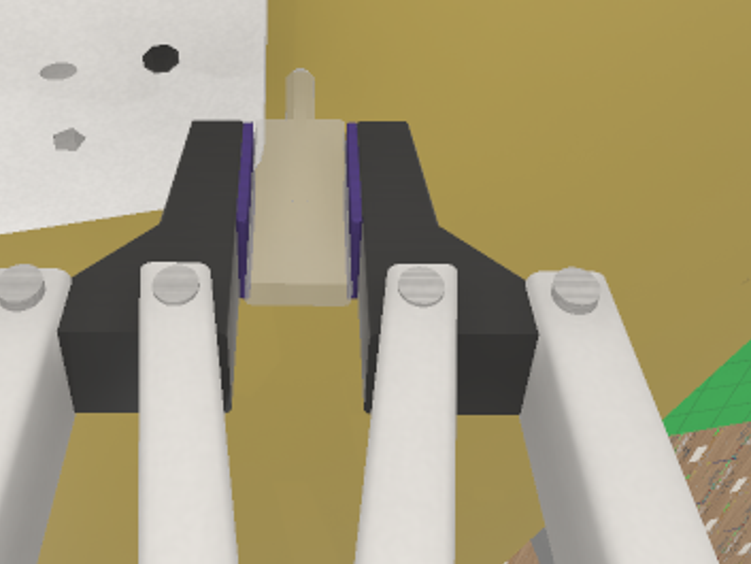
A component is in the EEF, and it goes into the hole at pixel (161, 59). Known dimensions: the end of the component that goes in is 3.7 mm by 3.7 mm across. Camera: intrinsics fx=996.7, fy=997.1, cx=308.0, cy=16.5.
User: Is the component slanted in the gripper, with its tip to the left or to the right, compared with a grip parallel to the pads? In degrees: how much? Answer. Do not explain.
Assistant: 0°

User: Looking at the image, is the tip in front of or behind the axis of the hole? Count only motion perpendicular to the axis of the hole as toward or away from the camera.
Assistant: behind

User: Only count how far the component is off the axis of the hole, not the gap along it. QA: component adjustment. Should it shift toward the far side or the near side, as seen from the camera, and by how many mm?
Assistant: Near side, 7.9 mm

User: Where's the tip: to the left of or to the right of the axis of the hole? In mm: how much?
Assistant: right, 17.2 mm

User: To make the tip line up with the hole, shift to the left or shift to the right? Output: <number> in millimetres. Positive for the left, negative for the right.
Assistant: +17.2

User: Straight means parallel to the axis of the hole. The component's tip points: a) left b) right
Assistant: b

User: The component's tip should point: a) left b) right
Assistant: a

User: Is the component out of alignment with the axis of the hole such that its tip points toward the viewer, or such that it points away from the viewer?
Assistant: away

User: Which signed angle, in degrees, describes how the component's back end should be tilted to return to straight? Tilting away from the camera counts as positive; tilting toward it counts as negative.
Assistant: +4°
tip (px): (300, 75)
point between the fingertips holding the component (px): (299, 161)
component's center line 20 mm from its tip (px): (299, 180)
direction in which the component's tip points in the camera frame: [0.00, -0.59, 0.81]
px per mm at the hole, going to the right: 7.7
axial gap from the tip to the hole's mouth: 1.9 mm
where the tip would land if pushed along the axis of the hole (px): (297, 66)
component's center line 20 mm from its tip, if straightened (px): (338, 181)
